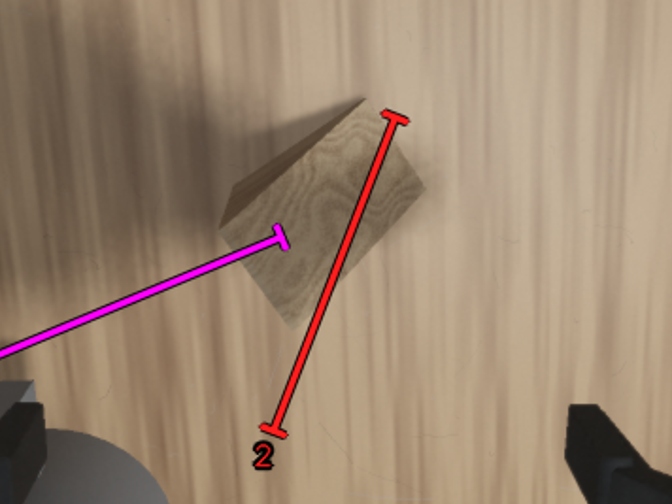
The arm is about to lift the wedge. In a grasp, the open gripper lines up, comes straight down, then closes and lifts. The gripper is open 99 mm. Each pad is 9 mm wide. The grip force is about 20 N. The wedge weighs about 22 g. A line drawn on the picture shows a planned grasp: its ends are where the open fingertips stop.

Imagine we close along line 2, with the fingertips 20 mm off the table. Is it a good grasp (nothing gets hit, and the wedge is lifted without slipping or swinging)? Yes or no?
No
